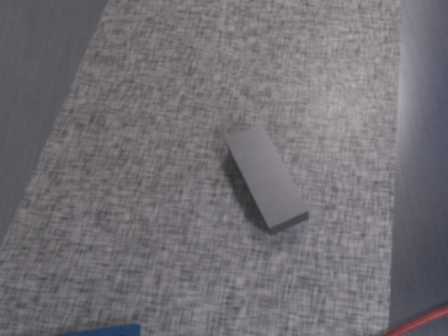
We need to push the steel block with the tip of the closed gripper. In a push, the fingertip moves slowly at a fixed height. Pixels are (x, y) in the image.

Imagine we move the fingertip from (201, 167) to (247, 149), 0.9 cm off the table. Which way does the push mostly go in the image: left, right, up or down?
right

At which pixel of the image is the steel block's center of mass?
(266, 178)

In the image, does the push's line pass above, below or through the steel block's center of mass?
Above it

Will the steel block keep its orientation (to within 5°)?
No
